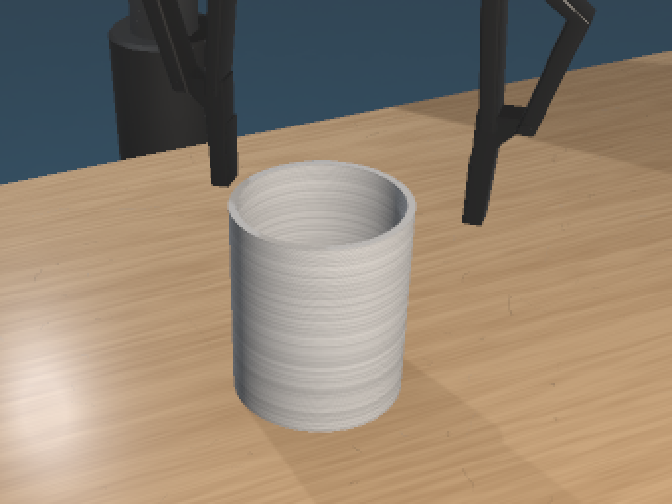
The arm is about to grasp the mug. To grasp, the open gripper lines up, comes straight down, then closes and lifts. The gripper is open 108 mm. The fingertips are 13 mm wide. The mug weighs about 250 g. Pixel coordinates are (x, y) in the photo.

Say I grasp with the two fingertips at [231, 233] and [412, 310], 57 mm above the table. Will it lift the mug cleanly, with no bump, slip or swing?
Yes
